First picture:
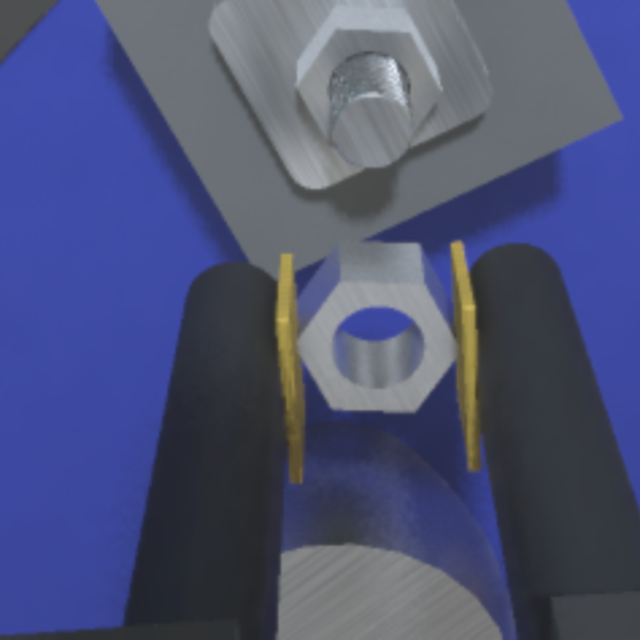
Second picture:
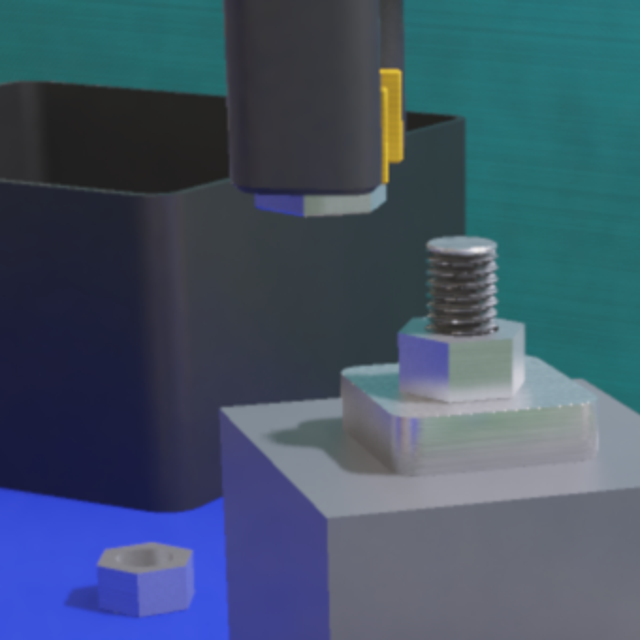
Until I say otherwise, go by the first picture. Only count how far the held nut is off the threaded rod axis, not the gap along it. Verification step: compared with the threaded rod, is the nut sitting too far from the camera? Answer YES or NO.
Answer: YES
